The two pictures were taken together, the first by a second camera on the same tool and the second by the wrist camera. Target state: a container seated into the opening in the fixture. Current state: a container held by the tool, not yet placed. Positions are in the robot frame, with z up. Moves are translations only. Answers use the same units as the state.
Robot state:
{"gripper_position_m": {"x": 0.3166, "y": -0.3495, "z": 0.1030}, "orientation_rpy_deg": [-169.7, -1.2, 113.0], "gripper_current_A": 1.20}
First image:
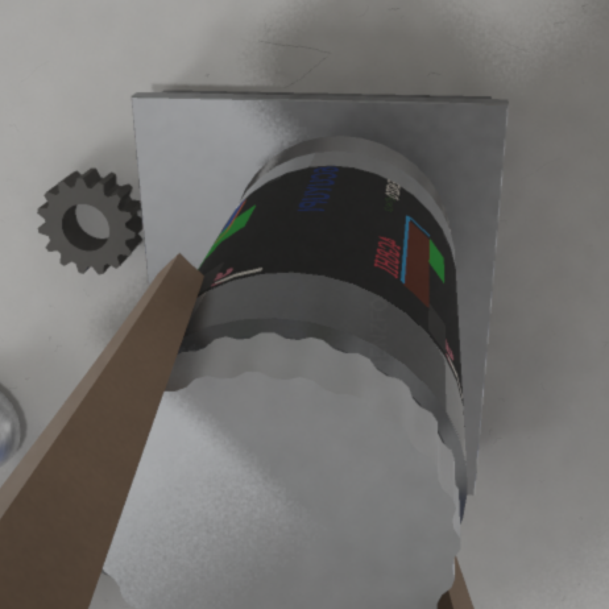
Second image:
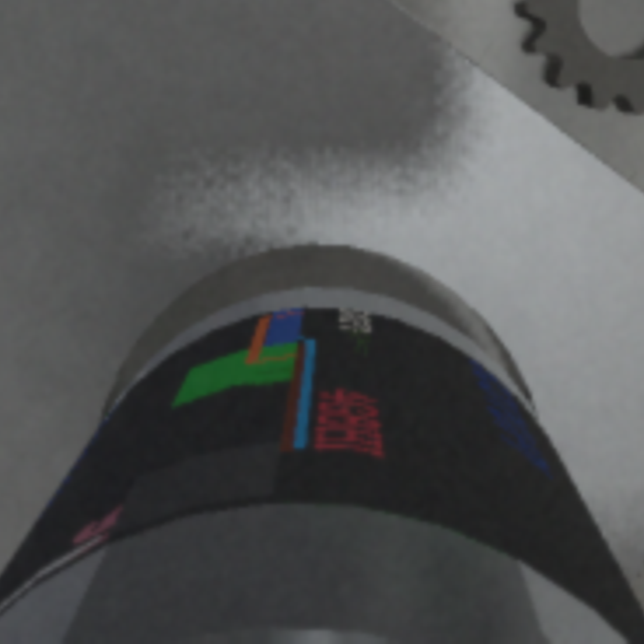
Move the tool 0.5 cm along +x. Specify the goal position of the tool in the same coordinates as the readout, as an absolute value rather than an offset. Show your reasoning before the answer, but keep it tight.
Now at {"x": 0.3166, "y": -0.3495, "z": 0.1030}
Move by {"x": 0.0050, "y": 0.0000, "z": 0.0000}
x: 0.3166 + 0.0050 = 0.3216
y: -0.3495 + 0.0000 = -0.3495
z: 0.1030 + 0.0000 = 0.1030
Final answer: {"x": 0.3216, "y": -0.3495, "z": 0.1030}
